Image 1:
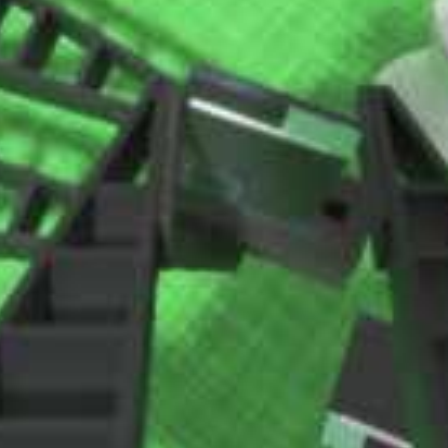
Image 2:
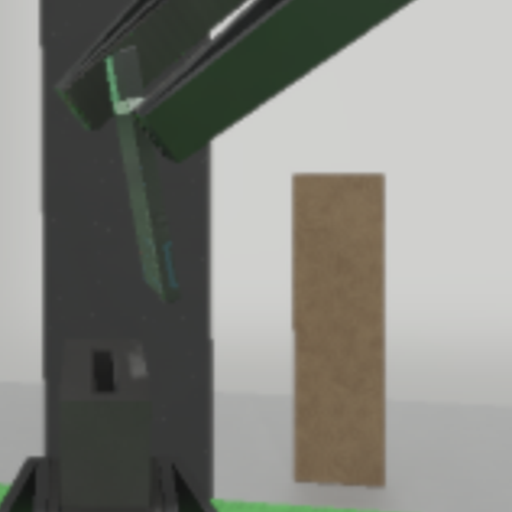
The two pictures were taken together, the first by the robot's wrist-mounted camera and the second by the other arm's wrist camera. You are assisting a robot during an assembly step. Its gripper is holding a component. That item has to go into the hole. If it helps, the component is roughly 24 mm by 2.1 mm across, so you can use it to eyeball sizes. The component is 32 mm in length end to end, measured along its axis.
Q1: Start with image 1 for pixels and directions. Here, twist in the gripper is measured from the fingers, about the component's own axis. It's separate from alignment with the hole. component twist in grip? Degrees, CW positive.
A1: +16°

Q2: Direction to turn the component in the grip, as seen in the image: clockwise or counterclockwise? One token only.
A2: counterclockwise

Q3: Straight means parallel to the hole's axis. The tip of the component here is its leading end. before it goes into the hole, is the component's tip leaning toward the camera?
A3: yes

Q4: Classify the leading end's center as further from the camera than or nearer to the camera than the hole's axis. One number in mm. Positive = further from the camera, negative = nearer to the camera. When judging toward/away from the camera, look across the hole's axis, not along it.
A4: -7.3

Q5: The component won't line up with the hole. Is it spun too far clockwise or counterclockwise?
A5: It's spun 4° too far counterclockwise.

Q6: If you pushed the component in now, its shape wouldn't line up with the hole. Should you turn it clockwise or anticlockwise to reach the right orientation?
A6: Turn it clockwise.

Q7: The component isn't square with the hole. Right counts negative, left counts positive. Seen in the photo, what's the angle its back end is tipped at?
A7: -4°

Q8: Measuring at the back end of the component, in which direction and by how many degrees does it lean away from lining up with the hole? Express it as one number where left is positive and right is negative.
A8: -4°
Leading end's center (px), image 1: x=235, y=198
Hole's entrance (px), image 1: x=274, y=184
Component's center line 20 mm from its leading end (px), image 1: x=260, y=137
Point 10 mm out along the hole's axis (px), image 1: x=279, y=165
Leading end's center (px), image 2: x=162, y=289
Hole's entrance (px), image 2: x=104, y=367
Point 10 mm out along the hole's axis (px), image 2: x=103, y=296
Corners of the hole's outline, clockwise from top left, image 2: x=94, y=346, x=112, y=346, x=115, y=391, x=94, y=391
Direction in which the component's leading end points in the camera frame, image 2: [0.18, 0.98, 0.04]
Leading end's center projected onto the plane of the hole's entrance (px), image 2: x=161, y=375
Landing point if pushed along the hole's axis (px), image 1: x=230, y=219

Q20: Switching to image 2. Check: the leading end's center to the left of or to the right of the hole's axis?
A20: Right

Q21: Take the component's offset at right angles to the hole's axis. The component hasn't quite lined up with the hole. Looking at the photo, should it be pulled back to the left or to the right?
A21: It should be pulled back to the left.
